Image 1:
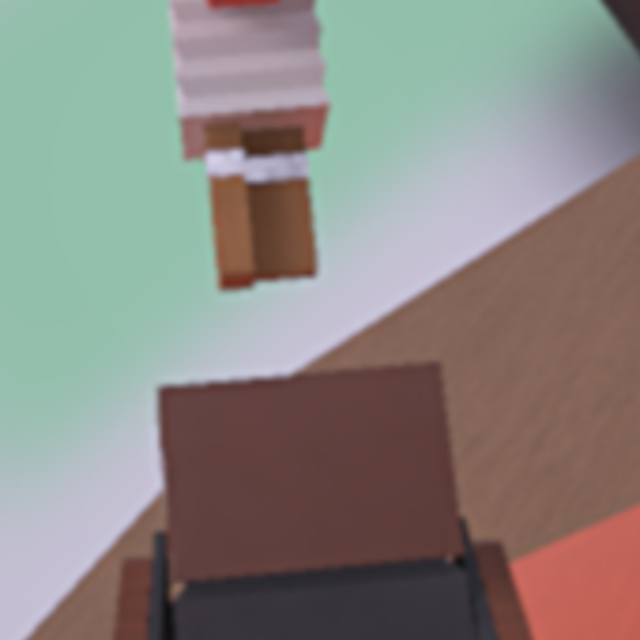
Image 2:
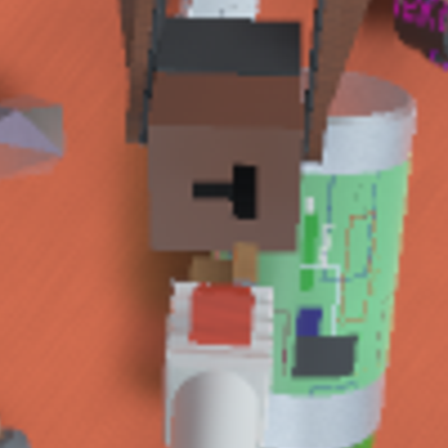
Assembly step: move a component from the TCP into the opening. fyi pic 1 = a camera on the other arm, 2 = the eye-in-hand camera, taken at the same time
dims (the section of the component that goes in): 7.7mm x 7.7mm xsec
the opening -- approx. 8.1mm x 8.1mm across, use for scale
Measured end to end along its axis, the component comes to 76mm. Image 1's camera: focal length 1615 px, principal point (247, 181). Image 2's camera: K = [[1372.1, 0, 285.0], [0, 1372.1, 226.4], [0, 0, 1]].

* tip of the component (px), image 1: (268, 279)
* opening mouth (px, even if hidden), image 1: (288, 391)
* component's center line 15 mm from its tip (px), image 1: (249, 90)
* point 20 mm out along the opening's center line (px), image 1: (261, 123)
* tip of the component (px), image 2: (223, 265)
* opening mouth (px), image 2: (224, 191)
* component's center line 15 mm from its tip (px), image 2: (218, 348)
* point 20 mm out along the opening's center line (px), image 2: (218, 292)
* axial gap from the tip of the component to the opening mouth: 9.0 mm
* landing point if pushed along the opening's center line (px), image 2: (226, 221)
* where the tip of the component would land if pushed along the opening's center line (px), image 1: (280, 399)
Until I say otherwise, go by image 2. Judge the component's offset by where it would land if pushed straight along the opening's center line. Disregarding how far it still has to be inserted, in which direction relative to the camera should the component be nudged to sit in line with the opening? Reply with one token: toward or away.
toward
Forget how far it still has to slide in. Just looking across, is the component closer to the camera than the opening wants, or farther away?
farther away
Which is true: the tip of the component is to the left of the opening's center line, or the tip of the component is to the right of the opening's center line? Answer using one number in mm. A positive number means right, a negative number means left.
0.4
